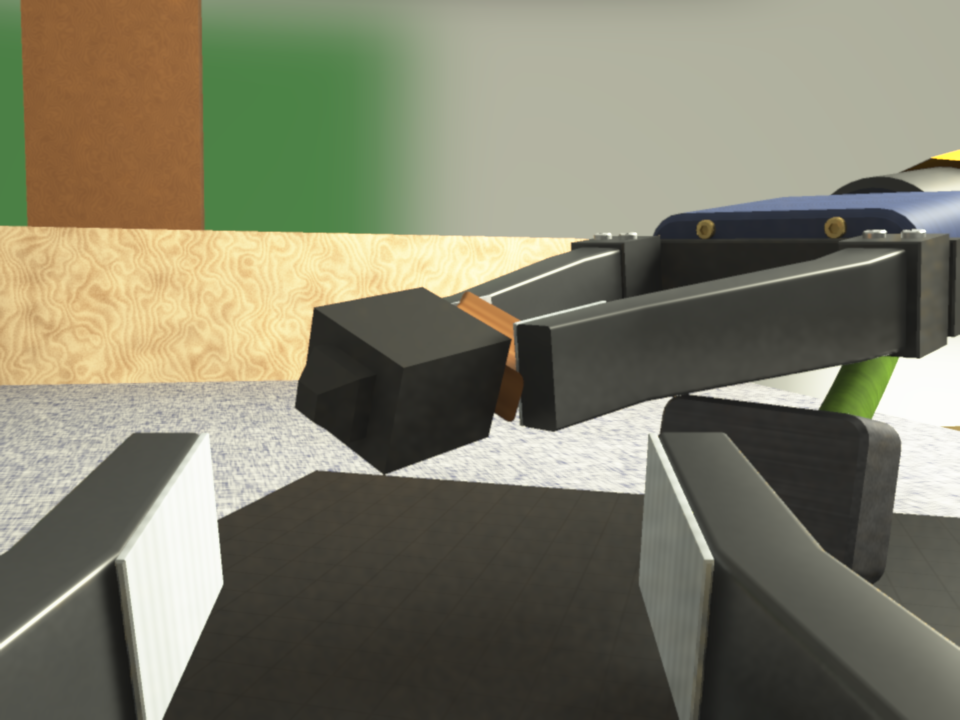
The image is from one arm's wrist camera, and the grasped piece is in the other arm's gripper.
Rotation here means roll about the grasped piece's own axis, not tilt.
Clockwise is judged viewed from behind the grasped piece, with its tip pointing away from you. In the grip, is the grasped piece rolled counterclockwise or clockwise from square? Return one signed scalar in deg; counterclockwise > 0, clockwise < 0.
21.5
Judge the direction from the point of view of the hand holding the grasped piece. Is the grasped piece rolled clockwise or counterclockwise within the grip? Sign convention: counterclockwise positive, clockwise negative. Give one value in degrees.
21.5
